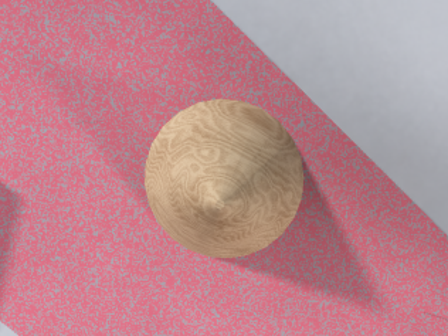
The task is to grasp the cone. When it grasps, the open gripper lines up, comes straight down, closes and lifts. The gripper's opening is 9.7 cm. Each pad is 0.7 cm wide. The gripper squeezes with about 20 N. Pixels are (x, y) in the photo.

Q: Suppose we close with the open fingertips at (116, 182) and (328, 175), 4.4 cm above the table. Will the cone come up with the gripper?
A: No.
